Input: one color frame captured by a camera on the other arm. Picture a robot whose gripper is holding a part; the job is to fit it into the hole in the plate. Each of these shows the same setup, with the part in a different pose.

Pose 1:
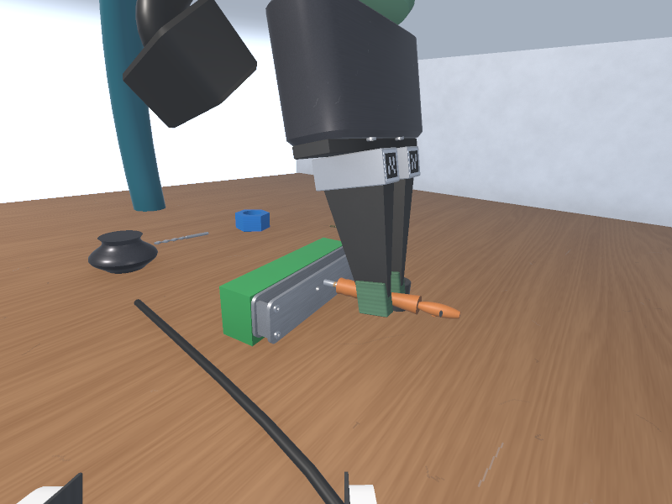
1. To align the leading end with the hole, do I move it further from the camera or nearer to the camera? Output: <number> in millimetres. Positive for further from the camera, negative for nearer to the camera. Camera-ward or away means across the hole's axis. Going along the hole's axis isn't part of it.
7.7
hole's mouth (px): (317, 288)
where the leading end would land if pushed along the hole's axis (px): (314, 279)

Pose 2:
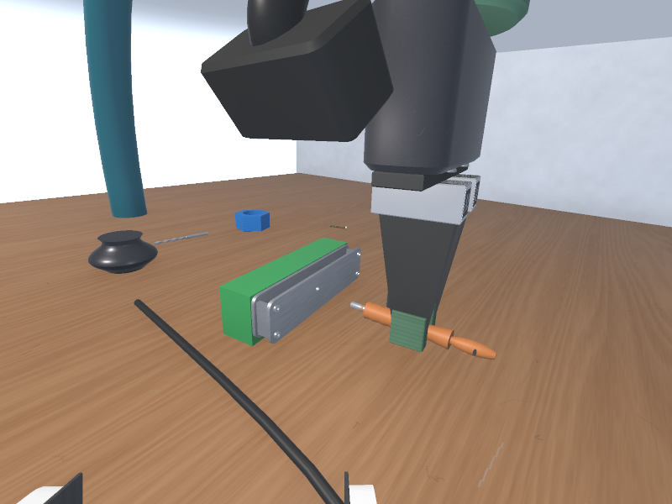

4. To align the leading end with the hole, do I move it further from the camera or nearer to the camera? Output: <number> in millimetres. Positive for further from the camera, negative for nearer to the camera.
4.1
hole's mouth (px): (317, 288)
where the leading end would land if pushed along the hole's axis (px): (313, 292)

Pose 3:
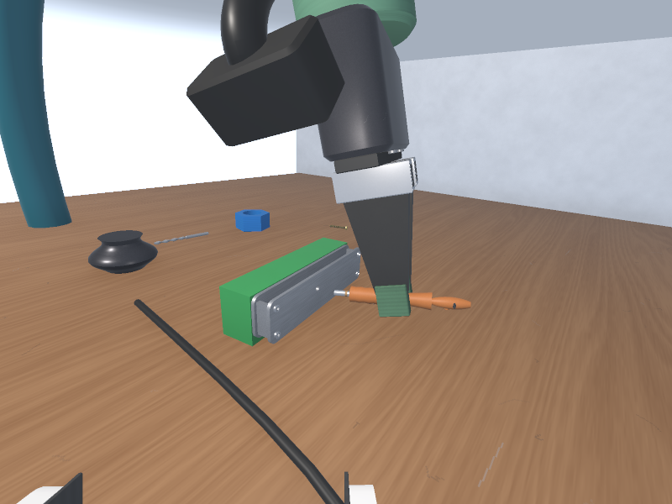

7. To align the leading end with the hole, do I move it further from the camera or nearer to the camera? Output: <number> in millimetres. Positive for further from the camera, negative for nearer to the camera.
-1.2
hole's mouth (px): (317, 288)
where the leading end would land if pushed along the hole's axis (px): (318, 287)

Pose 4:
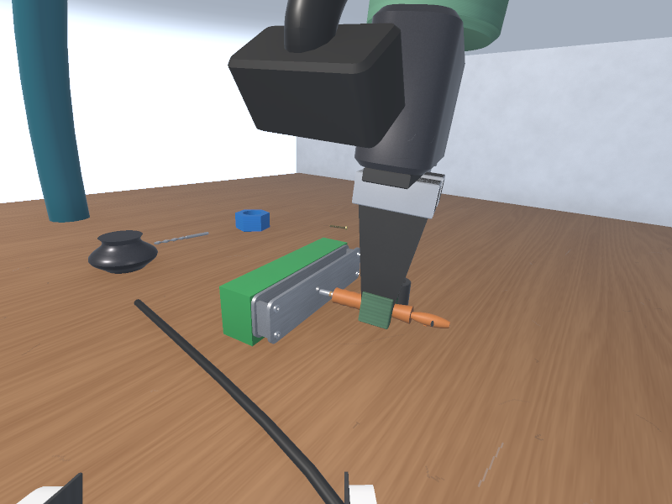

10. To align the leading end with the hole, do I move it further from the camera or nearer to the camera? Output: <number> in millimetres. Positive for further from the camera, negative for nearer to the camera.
-0.4
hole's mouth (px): (317, 288)
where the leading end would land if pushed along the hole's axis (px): (317, 290)

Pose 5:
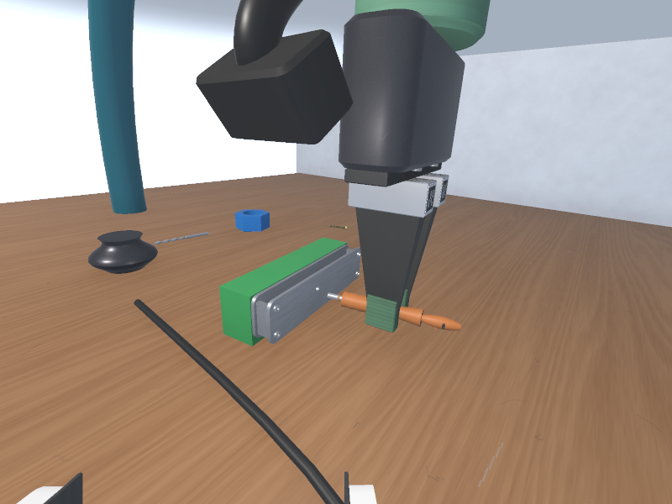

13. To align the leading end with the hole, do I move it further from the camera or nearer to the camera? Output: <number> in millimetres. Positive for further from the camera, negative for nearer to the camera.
-1.6
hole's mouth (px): (317, 288)
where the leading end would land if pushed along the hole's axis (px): (317, 291)

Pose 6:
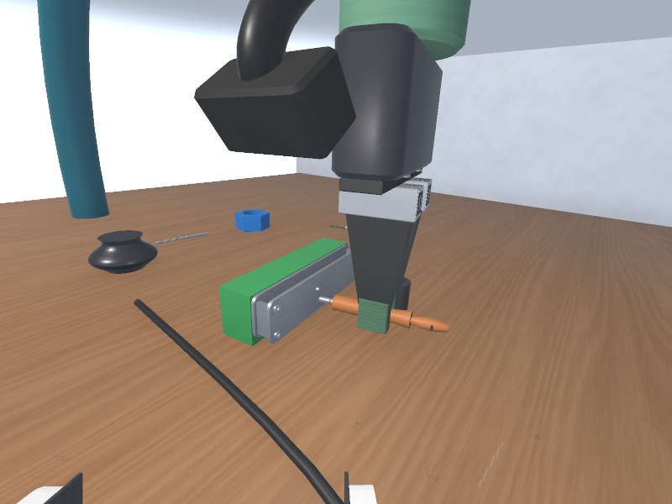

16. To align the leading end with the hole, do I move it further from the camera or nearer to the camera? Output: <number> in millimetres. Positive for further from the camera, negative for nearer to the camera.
-3.5
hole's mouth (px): (317, 288)
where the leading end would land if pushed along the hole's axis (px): (317, 297)

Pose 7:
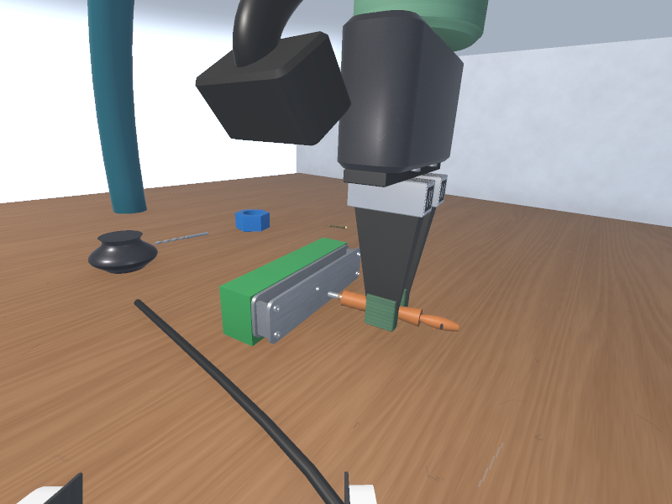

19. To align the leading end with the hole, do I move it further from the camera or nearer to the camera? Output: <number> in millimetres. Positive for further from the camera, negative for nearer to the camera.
-3.8
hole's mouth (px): (317, 288)
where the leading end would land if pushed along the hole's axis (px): (319, 291)

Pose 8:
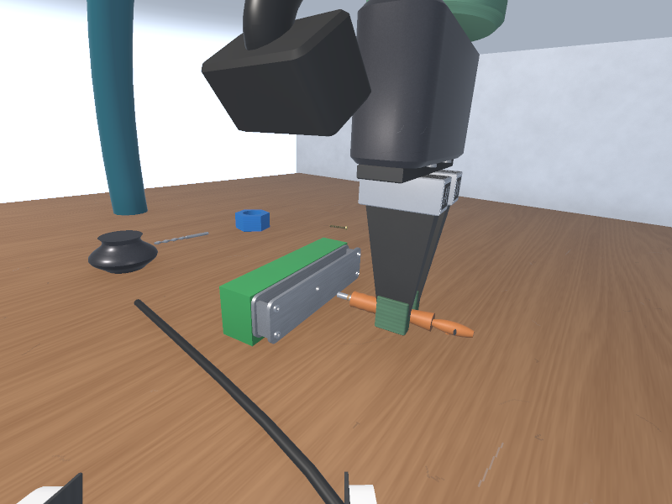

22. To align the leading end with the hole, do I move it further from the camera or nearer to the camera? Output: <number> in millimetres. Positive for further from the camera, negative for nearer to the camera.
0.0
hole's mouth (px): (317, 288)
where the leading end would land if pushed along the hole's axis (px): (317, 288)
